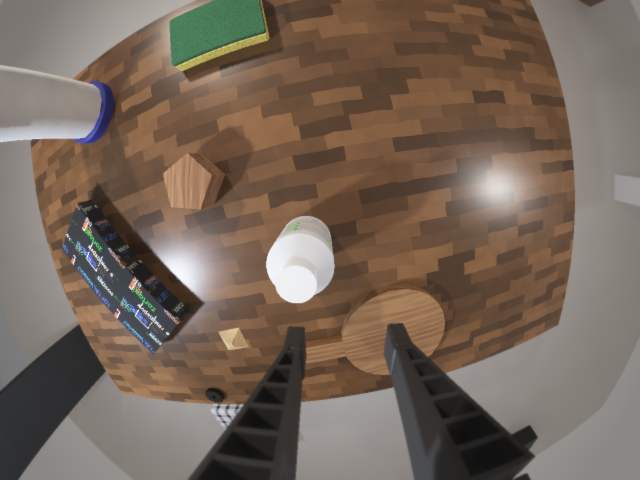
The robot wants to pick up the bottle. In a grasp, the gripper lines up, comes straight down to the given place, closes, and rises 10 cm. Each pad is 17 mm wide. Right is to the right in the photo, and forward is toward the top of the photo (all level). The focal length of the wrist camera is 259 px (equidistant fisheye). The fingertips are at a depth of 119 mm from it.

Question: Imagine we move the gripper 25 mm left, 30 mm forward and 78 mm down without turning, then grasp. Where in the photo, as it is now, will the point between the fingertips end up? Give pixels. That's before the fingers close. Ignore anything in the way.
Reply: (303, 240)

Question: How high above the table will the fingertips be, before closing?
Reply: 92 mm

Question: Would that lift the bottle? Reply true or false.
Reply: false

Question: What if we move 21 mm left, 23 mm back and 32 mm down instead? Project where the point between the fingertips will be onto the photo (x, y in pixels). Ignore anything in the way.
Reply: (307, 339)

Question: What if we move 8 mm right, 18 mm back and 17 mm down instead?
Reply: (355, 347)

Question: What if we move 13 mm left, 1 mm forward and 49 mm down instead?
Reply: (319, 295)

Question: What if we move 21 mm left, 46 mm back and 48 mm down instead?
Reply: (309, 351)

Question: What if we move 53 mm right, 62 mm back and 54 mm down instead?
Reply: (402, 358)

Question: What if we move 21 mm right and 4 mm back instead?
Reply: (386, 345)

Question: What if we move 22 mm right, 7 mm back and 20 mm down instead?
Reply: (380, 328)

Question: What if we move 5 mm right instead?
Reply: (356, 341)
